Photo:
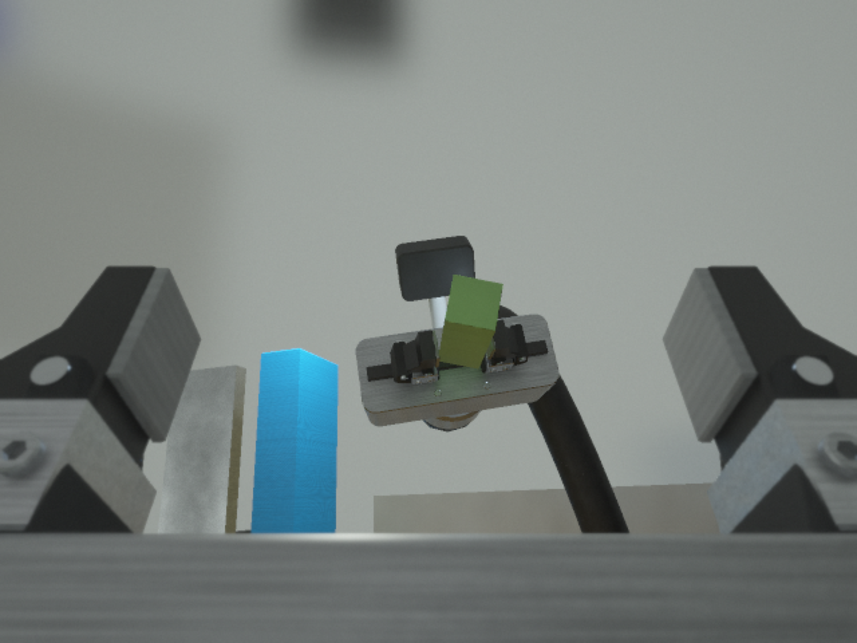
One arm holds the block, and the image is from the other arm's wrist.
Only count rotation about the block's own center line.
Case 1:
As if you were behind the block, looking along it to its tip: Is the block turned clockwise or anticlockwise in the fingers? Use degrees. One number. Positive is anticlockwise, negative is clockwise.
20.5

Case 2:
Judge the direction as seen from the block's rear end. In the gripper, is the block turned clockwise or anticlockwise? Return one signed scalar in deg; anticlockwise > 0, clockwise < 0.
20.5
